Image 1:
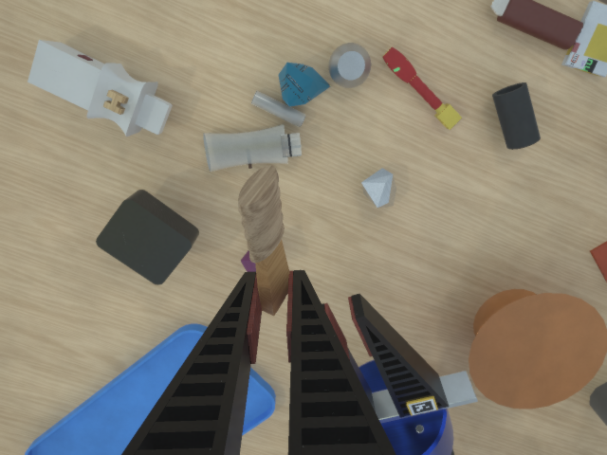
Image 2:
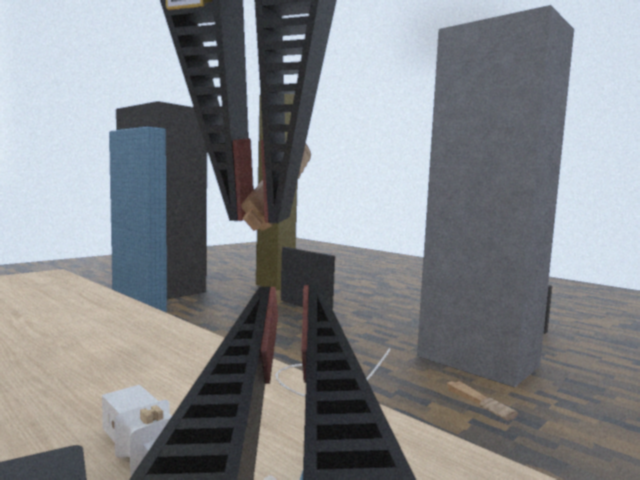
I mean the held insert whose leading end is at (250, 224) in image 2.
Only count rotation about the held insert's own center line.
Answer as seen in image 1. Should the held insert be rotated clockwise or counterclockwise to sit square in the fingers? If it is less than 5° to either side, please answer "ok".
counterclockwise
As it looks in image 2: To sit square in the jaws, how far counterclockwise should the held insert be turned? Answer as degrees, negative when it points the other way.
-29
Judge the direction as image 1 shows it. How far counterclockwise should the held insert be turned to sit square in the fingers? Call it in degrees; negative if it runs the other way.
29
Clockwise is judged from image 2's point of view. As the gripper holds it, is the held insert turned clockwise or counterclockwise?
counterclockwise
